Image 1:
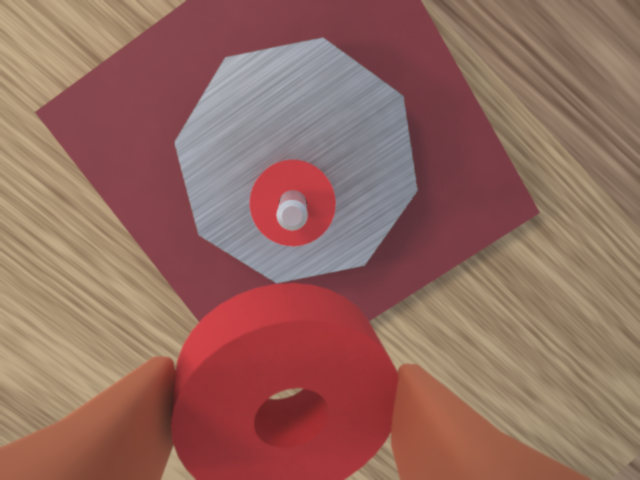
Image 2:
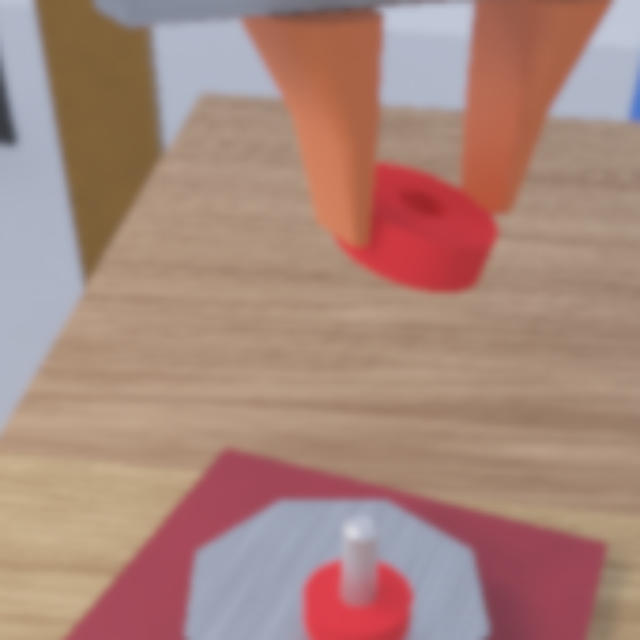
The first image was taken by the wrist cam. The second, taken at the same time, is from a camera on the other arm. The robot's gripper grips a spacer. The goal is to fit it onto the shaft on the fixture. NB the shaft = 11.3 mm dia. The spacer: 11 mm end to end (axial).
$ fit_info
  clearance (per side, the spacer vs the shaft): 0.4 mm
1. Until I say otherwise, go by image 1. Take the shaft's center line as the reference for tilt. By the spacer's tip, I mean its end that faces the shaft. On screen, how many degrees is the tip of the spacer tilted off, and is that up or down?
11°, up

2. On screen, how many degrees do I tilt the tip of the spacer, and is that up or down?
11°, down

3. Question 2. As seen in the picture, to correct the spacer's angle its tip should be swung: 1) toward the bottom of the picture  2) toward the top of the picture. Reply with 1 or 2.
1

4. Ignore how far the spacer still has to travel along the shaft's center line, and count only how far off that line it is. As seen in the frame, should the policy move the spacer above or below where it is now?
Above

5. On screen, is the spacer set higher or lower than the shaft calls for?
lower

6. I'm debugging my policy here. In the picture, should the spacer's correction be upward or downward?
Upward

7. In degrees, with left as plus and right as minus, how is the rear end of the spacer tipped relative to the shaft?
-10°

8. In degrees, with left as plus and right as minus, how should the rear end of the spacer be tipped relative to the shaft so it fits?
+10°

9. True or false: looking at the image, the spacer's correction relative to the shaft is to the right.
True

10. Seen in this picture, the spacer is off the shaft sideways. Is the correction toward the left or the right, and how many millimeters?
Toward the right, 1.2 mm

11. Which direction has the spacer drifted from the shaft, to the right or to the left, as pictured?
It has drifted to the left.
